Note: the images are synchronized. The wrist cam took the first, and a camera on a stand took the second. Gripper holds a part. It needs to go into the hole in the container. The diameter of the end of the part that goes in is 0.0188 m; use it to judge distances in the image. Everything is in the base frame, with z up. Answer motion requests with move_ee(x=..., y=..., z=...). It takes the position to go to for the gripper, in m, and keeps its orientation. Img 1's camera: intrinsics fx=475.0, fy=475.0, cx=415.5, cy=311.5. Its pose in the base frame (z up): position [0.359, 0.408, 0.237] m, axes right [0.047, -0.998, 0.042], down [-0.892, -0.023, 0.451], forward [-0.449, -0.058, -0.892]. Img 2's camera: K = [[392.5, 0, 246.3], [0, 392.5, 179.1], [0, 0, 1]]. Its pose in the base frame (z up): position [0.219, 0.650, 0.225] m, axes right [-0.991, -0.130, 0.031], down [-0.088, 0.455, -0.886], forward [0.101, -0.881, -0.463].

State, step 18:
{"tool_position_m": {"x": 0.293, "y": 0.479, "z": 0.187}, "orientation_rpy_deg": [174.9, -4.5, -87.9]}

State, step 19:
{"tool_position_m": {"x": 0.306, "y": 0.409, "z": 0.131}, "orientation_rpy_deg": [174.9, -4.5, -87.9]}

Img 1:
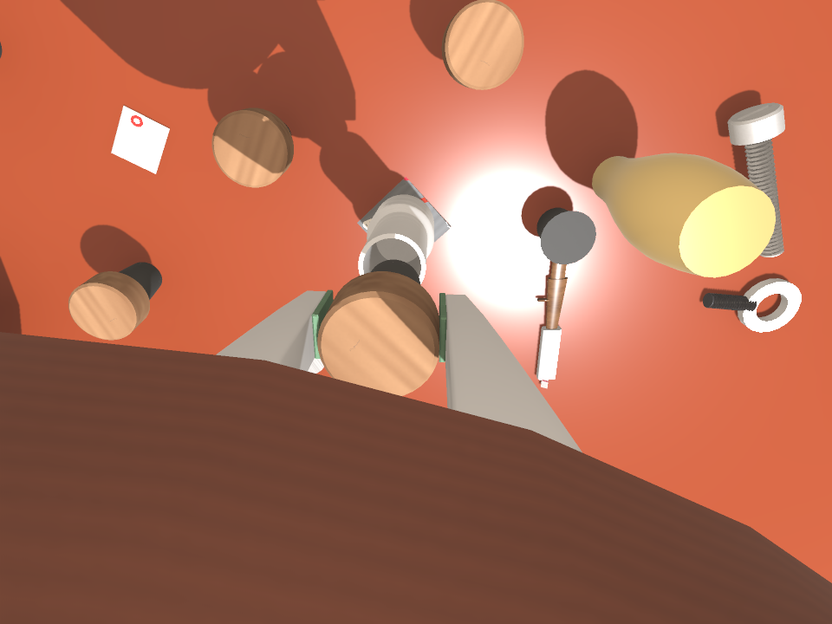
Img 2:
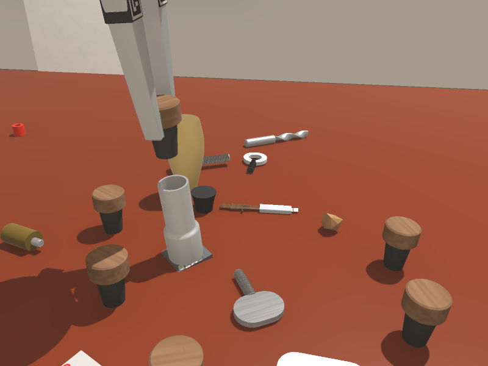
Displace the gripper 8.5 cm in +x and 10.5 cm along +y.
move_ee(x=0.391, y=0.514, z=0.131)

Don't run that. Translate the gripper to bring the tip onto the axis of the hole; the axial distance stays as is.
move_ee(x=0.305, y=0.411, z=0.131)

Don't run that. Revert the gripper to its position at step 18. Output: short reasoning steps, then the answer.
Now at {"x": 0.306, "y": 0.409, "z": 0.131}
Move by {"x": -0.013, "y": 0.070, "z": 0.056}
x: 0.306 - 0.013 = 0.293
y: 0.409 + 0.070 = 0.479
z: 0.131 + 0.056 = 0.187
Answer: move_ee(x=0.293, y=0.479, z=0.187)
